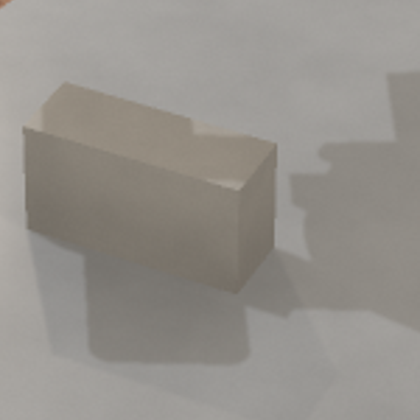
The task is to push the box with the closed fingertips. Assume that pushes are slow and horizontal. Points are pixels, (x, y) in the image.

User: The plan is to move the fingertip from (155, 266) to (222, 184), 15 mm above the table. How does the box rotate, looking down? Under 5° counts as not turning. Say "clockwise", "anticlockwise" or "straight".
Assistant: anticlockwise
